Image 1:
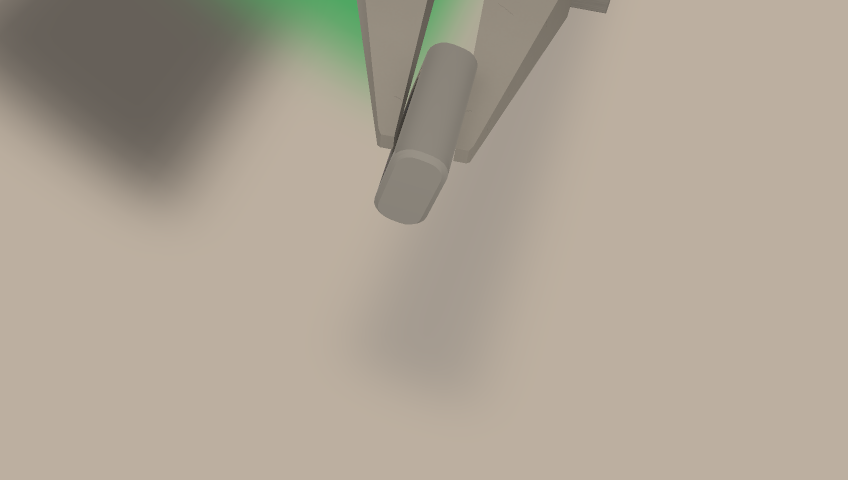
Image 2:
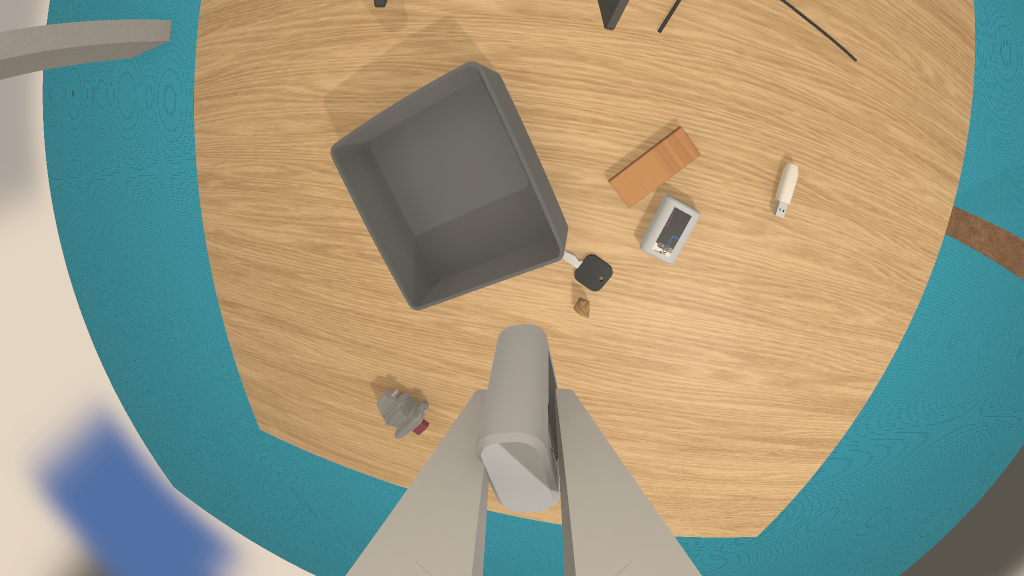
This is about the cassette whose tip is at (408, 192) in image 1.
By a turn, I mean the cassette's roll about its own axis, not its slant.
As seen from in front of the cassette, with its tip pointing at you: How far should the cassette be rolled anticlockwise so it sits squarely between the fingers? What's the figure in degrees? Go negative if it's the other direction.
12
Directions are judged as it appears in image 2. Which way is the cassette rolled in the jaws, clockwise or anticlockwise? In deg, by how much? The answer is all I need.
anticlockwise, 12°
